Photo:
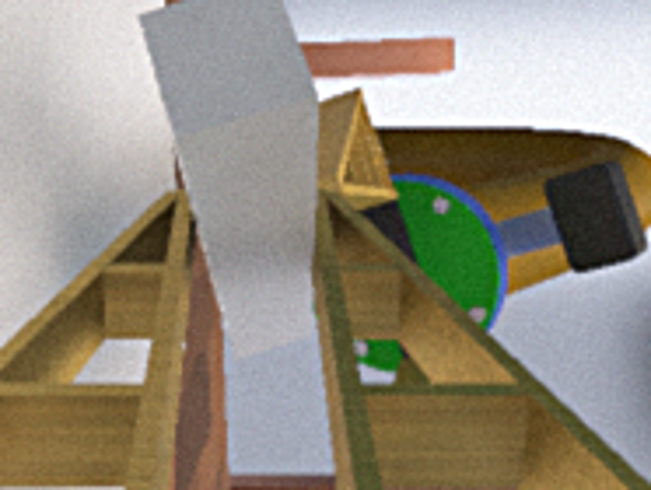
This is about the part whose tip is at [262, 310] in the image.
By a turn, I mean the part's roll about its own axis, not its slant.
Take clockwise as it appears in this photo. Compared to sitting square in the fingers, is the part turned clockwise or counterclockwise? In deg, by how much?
counterclockwise, 17°

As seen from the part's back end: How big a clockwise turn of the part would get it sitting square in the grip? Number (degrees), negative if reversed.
+17

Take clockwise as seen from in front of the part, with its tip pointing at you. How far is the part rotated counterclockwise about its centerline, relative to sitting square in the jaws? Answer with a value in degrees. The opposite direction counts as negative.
-17
